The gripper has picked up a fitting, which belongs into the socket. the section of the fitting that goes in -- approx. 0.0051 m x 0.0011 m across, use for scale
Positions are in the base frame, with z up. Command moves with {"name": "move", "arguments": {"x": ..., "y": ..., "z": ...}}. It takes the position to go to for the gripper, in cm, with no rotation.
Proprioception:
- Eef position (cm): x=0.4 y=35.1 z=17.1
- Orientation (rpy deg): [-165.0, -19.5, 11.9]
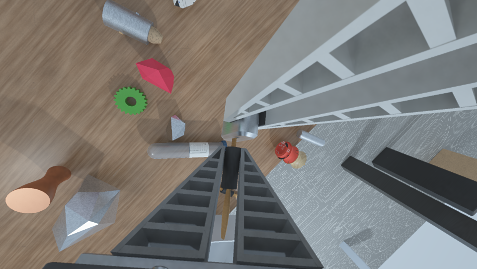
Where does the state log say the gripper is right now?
x=0.4 y=35.1 z=17.1
